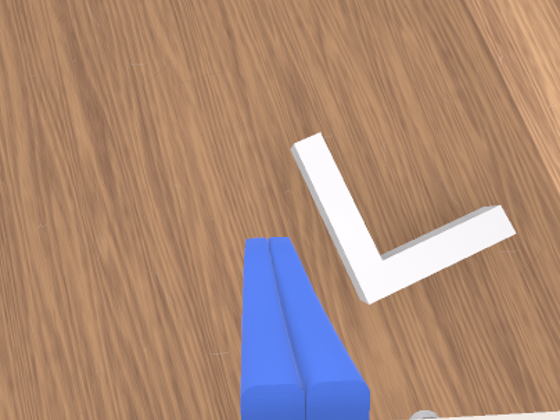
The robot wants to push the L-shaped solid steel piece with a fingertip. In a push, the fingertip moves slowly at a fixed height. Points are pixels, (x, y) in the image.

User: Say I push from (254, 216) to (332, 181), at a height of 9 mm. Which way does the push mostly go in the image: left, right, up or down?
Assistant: right

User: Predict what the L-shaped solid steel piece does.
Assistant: It slides, and turns clockwise by about 15° (seen from above).
